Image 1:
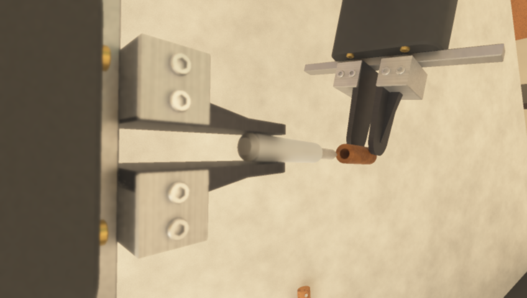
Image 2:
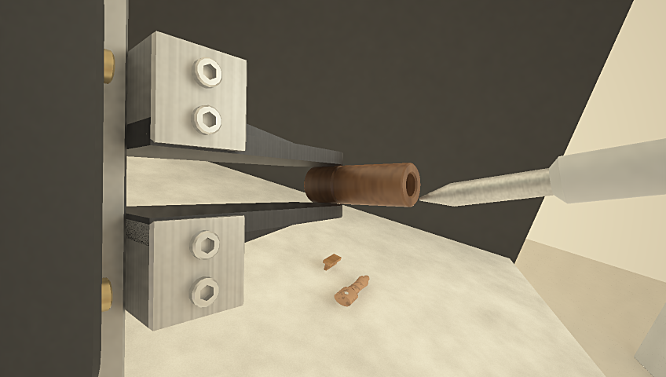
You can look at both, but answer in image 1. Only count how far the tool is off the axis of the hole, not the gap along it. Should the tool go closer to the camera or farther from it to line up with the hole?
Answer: Closer

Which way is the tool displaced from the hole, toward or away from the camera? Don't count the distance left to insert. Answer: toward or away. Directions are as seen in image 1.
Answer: away

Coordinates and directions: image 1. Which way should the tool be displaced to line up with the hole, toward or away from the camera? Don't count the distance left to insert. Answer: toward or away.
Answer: toward

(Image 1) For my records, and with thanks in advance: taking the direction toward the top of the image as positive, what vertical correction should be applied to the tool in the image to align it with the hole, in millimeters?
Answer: +1 mm

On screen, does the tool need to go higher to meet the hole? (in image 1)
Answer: Yes

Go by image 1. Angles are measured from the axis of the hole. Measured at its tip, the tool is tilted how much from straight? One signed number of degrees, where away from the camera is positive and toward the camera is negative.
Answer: +9°

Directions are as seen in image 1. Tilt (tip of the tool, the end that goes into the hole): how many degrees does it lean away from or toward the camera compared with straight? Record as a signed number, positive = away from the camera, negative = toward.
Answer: 9°

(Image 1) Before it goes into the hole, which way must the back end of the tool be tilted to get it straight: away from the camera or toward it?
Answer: The back end must be tilted 9° away from the camera.
